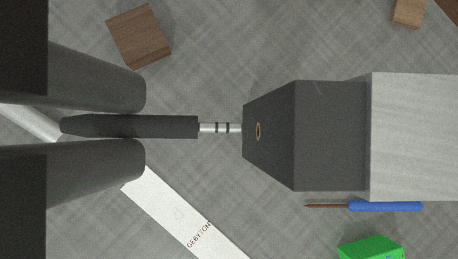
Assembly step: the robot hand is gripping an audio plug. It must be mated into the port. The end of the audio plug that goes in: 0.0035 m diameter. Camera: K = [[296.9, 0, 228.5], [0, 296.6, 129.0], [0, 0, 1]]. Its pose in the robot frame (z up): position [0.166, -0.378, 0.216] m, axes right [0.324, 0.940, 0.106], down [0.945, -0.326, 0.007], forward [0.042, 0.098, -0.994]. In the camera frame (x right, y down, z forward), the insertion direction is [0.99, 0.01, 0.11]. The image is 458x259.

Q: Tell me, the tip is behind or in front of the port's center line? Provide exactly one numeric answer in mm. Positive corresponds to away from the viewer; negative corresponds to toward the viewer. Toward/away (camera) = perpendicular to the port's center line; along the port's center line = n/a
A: 0.2
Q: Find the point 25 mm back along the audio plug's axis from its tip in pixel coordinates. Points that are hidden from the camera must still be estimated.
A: (162, 126)
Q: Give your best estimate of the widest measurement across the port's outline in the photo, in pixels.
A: 12
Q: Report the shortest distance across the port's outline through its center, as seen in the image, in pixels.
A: 2
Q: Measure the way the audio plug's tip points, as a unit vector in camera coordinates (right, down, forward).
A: [0.99, 0.01, 0.11]
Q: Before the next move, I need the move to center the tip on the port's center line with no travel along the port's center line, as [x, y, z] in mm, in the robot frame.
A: [1.0, -0.4, 0.2]
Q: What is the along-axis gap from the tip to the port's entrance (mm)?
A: 5.2
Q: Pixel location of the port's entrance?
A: (258, 131)
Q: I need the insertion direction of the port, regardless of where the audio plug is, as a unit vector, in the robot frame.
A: [0.34, 0.94, 0.00]
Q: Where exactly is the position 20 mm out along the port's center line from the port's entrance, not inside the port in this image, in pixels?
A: (195, 130)
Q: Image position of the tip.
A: (241, 127)
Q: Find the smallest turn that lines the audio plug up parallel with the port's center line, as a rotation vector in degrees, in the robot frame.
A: [0, 0, 0]
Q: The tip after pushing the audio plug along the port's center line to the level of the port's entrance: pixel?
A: (258, 128)
